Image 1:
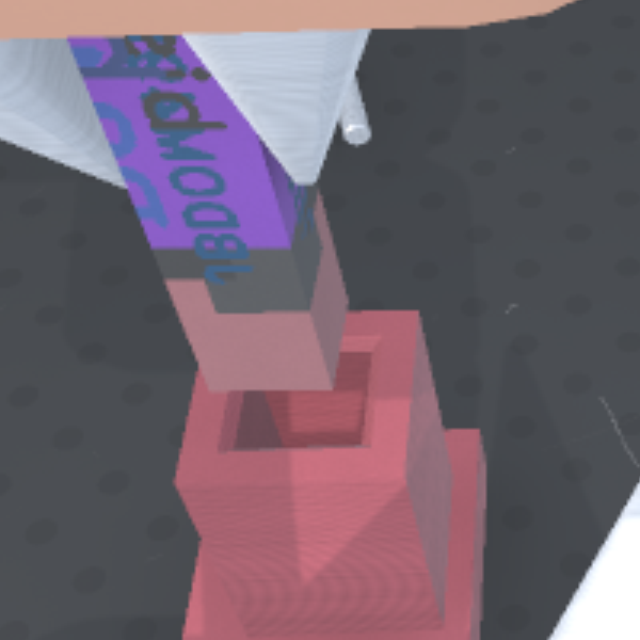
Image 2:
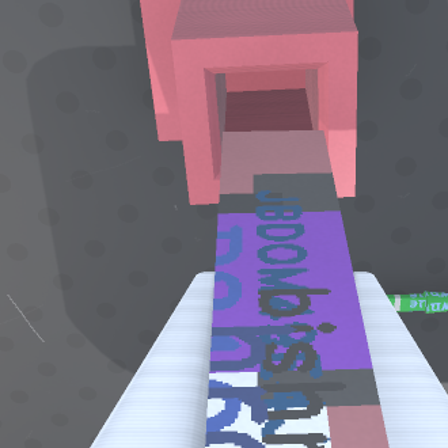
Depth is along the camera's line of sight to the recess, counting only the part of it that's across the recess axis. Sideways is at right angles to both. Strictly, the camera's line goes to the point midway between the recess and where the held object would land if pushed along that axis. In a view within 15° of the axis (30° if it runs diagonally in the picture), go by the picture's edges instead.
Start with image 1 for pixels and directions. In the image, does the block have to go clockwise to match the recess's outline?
No.
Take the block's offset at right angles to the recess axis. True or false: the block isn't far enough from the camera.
True
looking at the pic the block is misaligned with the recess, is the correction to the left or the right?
to the right
